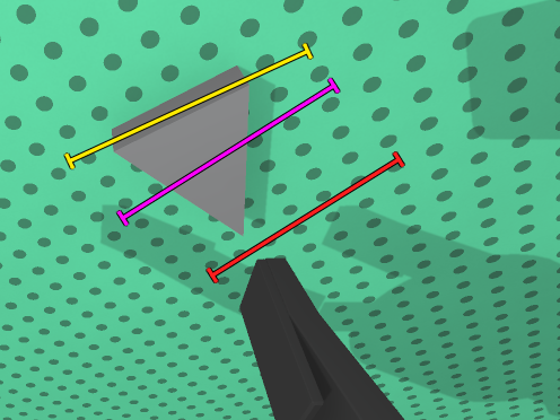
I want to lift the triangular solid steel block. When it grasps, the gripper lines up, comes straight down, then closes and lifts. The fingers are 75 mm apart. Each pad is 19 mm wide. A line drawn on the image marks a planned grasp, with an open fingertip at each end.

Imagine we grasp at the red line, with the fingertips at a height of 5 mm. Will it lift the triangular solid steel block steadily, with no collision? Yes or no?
No
